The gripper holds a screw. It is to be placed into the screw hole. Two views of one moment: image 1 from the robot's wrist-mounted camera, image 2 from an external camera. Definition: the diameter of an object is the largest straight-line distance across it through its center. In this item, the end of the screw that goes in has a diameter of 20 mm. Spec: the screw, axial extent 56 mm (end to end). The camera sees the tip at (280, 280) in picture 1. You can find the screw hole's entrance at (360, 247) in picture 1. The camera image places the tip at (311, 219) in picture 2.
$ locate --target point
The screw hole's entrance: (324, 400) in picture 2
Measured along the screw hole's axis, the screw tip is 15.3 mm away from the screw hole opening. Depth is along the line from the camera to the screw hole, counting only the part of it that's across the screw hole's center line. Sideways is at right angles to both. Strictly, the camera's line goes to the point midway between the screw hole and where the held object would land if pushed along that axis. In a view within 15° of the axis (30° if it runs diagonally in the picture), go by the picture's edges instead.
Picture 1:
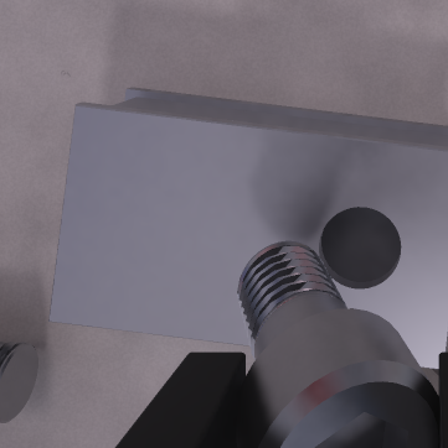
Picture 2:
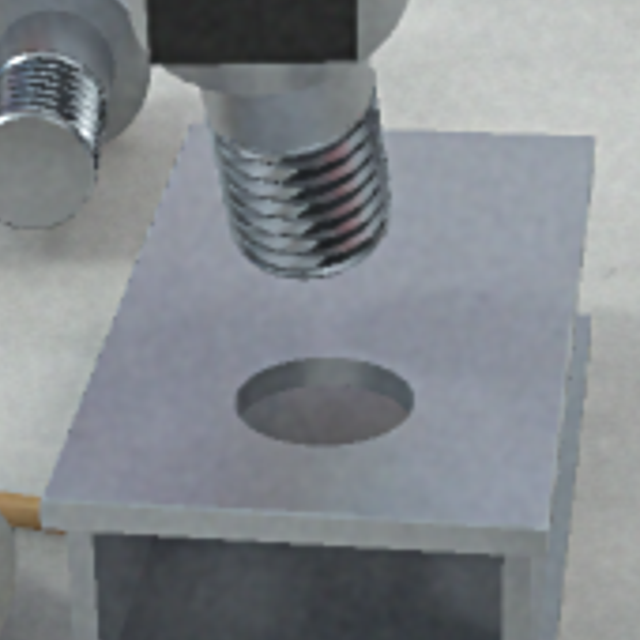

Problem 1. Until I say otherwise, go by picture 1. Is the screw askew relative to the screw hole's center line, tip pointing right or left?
Left
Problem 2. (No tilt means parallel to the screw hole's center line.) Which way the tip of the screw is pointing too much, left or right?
It points too much to the left.
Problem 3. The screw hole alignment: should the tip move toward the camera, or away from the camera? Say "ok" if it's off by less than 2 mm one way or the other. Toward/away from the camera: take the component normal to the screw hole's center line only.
Toward
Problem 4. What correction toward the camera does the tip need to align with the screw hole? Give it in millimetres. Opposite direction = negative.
+7.1
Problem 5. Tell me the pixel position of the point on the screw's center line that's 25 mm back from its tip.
(306, 345)
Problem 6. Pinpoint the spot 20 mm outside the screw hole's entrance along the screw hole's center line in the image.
(351, 283)
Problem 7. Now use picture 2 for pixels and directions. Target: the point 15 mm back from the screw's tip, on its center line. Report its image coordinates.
(296, 136)
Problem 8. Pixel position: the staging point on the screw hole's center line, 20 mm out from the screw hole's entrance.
(321, 246)
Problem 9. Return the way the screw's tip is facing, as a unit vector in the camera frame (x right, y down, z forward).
[0.15, 0.62, 0.77]
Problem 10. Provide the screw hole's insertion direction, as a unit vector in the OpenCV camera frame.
[0.04, 0.89, 0.46]
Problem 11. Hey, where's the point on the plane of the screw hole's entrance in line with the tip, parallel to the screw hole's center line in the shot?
(314, 333)
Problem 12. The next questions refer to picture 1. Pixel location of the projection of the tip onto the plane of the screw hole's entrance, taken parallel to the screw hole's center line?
(294, 253)
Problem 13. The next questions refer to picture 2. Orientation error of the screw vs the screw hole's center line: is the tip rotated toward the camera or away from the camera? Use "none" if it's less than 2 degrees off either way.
Away
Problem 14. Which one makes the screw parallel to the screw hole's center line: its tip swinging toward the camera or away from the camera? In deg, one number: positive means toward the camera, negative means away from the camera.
+24
